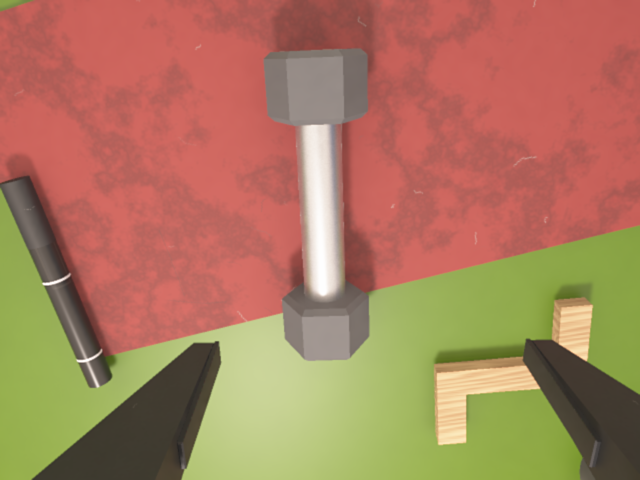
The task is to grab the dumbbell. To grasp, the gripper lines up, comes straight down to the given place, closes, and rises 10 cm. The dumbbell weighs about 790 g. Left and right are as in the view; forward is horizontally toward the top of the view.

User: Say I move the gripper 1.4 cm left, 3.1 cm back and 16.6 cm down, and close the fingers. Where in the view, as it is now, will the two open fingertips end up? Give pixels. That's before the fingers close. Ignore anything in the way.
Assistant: (257, 231) and (382, 230)

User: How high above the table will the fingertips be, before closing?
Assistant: 2.2 cm

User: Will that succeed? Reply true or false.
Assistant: true

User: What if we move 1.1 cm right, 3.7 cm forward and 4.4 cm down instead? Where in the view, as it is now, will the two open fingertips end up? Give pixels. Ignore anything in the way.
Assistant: (279, 156) and (523, 153)

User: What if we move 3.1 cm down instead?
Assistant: (241, 291) and (483, 288)

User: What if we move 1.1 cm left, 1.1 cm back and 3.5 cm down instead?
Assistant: (207, 318) and (438, 316)
